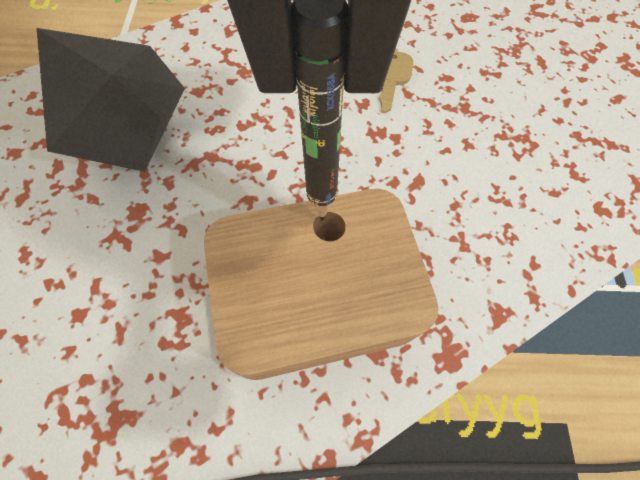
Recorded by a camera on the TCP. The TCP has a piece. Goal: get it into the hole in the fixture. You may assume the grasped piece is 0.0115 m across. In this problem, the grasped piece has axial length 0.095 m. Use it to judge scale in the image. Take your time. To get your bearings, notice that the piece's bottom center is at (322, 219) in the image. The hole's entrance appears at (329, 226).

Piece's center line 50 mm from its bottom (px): (321, 146)
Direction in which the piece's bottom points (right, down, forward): [0.01, 0.39, 0.92]
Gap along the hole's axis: 2.5 mm
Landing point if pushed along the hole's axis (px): (321, 221)
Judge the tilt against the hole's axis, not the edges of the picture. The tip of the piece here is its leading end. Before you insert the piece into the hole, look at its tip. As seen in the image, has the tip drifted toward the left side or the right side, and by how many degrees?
The right side, 2 degrees
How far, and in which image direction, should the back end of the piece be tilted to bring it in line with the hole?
2° to the right
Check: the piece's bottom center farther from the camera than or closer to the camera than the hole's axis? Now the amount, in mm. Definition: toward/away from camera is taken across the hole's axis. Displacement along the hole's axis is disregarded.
Farther, 1.8 mm
